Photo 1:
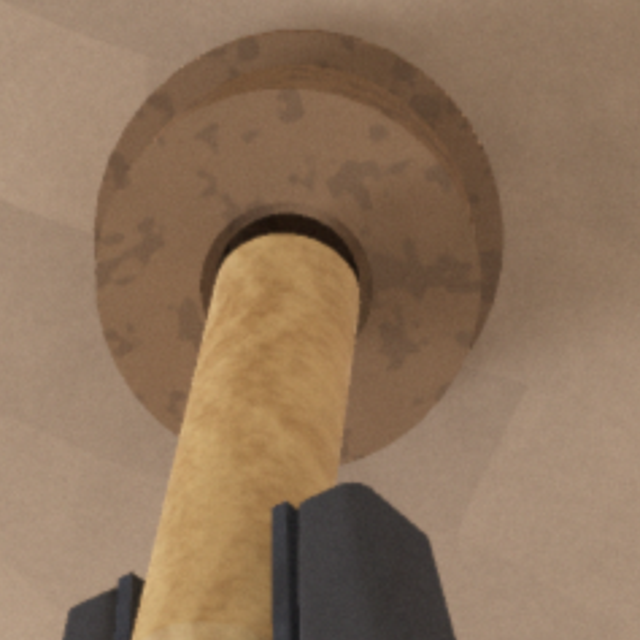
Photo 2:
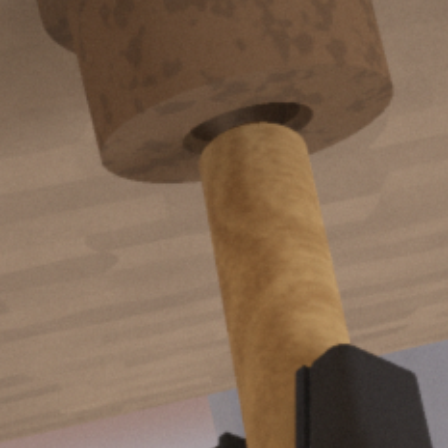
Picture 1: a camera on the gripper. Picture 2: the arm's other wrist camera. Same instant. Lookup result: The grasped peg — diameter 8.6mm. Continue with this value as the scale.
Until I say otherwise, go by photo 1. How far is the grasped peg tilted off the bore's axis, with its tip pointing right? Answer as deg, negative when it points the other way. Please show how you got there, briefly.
Tip at (289, 284)
20 mm back along its center line: (247, 513)
If it were straight, that would be at (265, 382)
The difference has a component of 19.4 px left
At about 20.03 px/mm, that's 19.4 / 20.03 = 1.0 mm
Its back end leans asin(1.0 / 20) = 3° that way, so its tip points right
So: 3

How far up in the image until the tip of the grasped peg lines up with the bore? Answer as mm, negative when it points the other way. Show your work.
Tip at (289, 284), bore at (286, 289)
Gap along the axis ≈ 1.3 mm
Pushed straight in, it lands at (290, 279)
Its miss has a component of 10.3 px up in the image
Scale that way ≈ 16.5 px/mm
Offset = 10.3 / 16.5 = 0.6 mm
So: -0.6

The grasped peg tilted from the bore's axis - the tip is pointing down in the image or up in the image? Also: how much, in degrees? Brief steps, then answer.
Tip at (289, 284)
20 mm back along its center line: (247, 513)
If it were straight, that would be at (265, 382)
The difference has a component of 140.9 px down in the image
At about 19.13 px/mm, that's 140.9 / 19.13 = 7.4 mm
Its back end leans asin(7.4 / 20) = 22° that way, so its tip points up in the image
So: up, 22 degrees
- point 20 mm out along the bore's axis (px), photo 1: (261, 387)
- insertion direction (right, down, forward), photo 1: [0.08, -0.41, 0.91]
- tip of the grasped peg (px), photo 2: (251, 148)
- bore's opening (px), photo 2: (248, 129)
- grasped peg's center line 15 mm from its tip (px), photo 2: (283, 310)
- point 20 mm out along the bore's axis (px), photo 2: (308, 379)
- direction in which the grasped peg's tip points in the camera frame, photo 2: [-0.17, -0.89, 0.42]
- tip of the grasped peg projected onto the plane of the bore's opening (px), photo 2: (247, 132)

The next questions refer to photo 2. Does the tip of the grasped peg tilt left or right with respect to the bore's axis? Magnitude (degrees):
right, 2 degrees

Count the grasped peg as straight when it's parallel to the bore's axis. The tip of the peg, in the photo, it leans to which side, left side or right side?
right
